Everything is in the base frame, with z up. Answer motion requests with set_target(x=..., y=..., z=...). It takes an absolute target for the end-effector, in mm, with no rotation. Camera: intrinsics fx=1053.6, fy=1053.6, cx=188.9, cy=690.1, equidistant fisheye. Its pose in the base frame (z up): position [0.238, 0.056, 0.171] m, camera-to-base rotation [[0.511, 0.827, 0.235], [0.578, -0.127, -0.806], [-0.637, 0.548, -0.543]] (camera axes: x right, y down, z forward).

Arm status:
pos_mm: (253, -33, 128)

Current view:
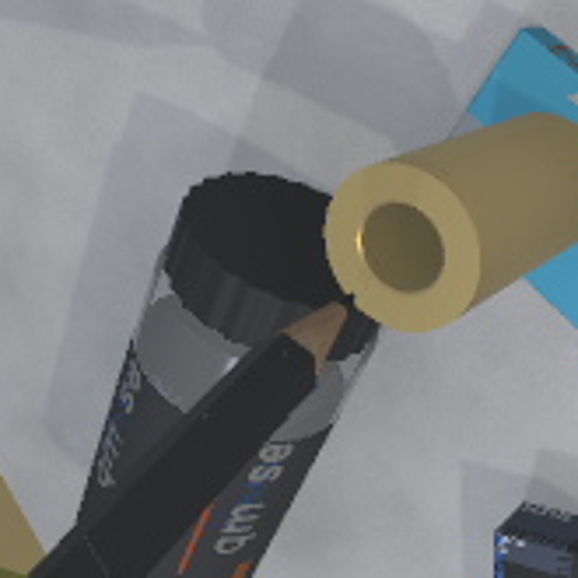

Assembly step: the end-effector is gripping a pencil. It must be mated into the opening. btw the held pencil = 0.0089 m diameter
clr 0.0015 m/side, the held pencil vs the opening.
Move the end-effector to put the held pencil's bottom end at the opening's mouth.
set_target(x=251, y=-24, z=126)
